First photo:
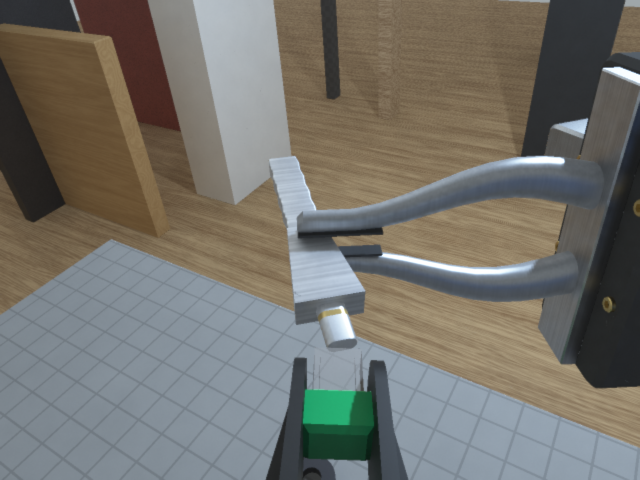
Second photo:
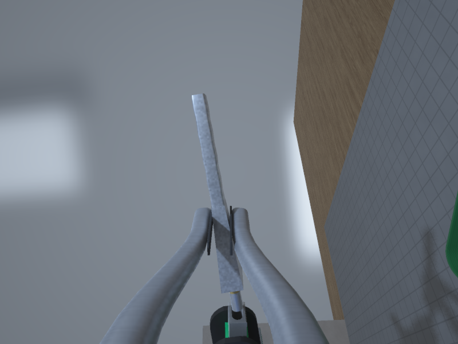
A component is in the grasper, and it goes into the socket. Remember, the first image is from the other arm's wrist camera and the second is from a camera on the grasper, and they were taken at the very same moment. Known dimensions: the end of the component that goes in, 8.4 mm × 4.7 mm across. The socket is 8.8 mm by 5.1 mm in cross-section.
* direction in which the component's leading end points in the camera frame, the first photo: [0.23, 0.63, -0.74]
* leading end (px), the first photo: [342, 345]
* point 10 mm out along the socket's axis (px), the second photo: [237, 295]
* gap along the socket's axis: 4.9 mm
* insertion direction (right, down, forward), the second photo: [0.00, 0.91, 0.41]
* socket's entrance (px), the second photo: [237, 311]
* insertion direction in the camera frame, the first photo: [-0.03, 0.51, -0.86]
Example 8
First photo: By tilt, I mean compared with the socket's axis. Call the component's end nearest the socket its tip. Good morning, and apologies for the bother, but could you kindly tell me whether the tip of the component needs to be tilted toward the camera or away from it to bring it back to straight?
Toward
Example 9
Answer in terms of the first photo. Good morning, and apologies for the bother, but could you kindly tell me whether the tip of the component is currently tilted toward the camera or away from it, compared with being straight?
Away
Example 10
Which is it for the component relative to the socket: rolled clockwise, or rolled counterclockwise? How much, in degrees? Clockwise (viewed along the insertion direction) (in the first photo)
clockwise, 2 degrees
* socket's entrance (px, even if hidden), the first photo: [337, 358]
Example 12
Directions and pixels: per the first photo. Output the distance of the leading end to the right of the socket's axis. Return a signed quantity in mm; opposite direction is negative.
1.3
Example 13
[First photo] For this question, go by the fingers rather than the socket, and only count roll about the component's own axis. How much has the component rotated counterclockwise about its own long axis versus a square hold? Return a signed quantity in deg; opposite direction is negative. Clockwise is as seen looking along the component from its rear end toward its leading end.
-1
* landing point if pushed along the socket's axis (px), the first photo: [342, 358]
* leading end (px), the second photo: [237, 306]
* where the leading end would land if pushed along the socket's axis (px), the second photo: [237, 313]
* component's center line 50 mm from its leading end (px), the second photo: [217, 198]
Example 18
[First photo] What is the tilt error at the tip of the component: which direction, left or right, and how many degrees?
Right, 14°
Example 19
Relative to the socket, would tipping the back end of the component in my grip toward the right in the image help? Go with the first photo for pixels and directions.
Yes
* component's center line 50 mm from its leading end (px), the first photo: [303, 228]
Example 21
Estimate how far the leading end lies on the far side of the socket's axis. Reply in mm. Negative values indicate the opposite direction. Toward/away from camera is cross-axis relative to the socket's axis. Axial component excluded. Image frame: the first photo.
0.1
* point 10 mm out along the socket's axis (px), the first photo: [337, 331]
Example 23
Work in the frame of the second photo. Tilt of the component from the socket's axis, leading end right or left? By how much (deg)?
right, 10 degrees
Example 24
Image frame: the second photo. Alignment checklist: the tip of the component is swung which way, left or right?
right
